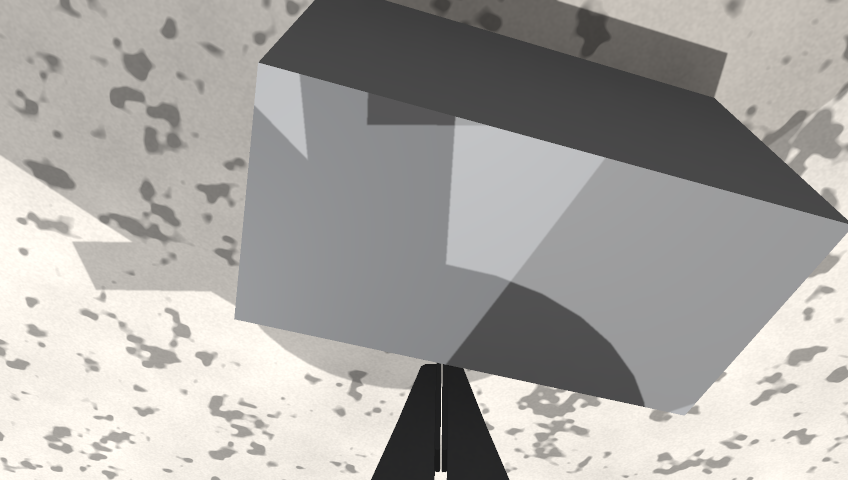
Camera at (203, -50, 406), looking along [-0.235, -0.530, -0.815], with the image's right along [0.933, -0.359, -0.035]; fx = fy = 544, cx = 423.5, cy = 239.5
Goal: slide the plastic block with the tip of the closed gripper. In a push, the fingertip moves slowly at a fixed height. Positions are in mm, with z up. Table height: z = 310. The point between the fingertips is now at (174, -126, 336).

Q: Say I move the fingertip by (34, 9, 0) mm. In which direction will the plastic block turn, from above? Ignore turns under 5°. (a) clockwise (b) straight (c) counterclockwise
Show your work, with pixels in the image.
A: The push goes from (441, 374) to (611, 295).
In the image, it goes mostly right.
The center of mass is at (503, 195). Projected to the push's height, it's at (506, 213).
The push's line passes below the center of mass.
Pushing right, below the center of mass, turns it counterclockwise.
Answer: c

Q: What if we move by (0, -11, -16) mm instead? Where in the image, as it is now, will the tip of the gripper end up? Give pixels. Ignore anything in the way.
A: (458, 348)
